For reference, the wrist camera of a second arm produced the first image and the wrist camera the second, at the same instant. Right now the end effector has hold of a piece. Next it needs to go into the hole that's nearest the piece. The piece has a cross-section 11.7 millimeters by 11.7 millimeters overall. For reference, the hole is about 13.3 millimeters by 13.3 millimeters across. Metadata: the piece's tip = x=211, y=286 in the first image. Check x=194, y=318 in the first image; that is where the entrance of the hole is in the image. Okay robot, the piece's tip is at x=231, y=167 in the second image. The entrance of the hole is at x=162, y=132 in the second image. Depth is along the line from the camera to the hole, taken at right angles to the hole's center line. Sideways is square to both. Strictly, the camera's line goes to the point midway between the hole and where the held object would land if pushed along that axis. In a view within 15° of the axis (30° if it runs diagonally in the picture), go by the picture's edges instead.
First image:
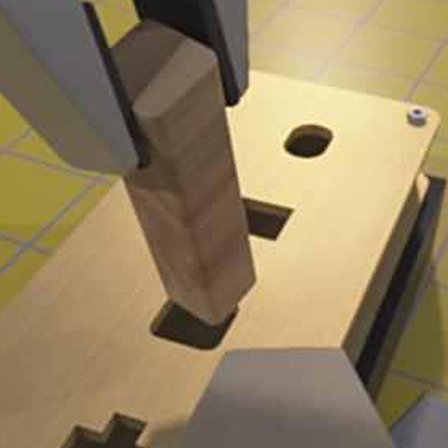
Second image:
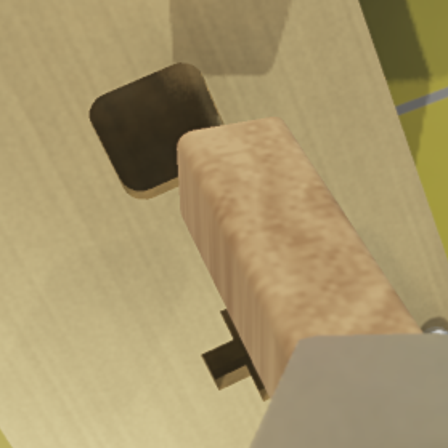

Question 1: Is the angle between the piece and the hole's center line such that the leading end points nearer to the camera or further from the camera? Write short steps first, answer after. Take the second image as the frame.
If it were straight, the piece would be seen about 22° from end-on
It's seen about 40° from end-on
Its tail end leans 40 - 22 = 18° further from the camera, so its leading end points nearer to the camera
Answer: Nearer
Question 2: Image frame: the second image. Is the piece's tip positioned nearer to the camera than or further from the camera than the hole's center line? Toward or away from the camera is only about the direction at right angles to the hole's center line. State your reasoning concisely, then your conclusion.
The second image: leading end at x=231, y=167, hole at x=162, y=132
The first image: leading end at x=211, y=286, hole at x=194, y=318
Let g be the gap along the axis, d the offset away from the second image's camera, and s the offset to the right in the second image
s ≈ 4.6 mm
In the second image it looks 6.2 mm out along the axis: 0.32 g + 0.94 d - 0.05 s = 6.2
In the first image it looks 5.0 mm out along the axis: 0.71 g - 0.65 d - 0.28 s = 5.0
Solving: g = 11.5 mm, d = 2.9 mm
Answer: Further
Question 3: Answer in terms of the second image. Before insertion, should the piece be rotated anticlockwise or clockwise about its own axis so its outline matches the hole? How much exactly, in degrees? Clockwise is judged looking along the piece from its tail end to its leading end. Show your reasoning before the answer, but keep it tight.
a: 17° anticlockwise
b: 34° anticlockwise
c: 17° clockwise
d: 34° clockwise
Across its leading end, its midline runs from x=182, y=176 to x=279, y=158
Matched to the hole, that would run from x=185, y=188 to x=277, y=146
So it's rolled about 17° clockwise
Answer: a
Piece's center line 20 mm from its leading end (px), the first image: x=191, y=215
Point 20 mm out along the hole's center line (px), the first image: x=188, y=230
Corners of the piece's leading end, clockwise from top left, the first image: x=207, y=248, x=257, y=279, x=216, y=326, x=166, y=293
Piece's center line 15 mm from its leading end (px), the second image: x=281, y=255
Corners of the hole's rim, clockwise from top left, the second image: x=81, y=103, x=194, y=55, x=239, y=159, x=132, y=206
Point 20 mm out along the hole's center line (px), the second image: x=193, y=193
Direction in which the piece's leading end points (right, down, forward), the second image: [-0.41, -0.62, 0.67]
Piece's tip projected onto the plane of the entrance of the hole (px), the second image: x=211, y=134
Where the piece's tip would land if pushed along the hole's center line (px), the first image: x=214, y=335
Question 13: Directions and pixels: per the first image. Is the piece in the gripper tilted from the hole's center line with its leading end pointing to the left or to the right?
Right
